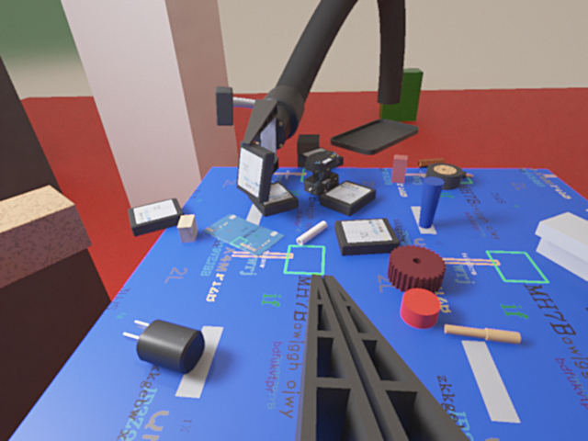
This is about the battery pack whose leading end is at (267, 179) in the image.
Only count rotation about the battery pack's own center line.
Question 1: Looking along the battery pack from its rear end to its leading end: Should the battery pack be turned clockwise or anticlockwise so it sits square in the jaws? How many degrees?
clockwise, 11.9 degrees
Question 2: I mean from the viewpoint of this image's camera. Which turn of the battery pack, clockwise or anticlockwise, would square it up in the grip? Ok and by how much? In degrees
anticlockwise, 11.9 degrees
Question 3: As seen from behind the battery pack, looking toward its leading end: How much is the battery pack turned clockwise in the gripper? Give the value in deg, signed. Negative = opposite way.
-11.9
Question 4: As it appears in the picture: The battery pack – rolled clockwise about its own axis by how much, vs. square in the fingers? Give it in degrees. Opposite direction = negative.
11.9
